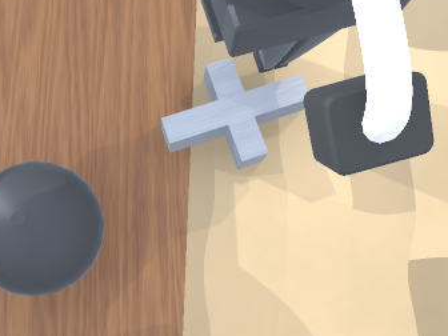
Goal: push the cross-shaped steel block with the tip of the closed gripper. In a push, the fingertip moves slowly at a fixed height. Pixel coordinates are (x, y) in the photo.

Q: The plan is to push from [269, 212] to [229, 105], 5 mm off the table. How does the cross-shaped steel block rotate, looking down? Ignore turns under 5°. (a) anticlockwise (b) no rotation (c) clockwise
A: b
